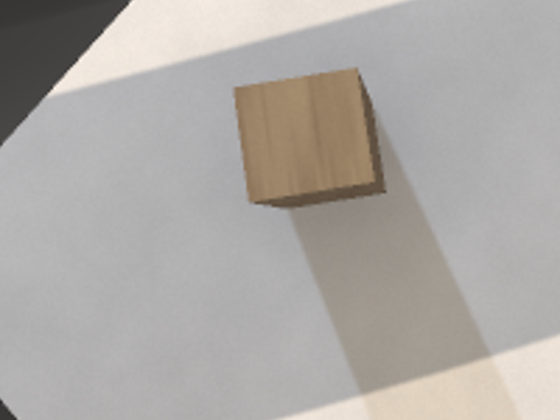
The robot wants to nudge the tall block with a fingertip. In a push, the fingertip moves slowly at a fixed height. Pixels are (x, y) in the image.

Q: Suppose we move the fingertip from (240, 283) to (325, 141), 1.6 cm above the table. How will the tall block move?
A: It slides, and turns clockwise by about 20° (seen from above).
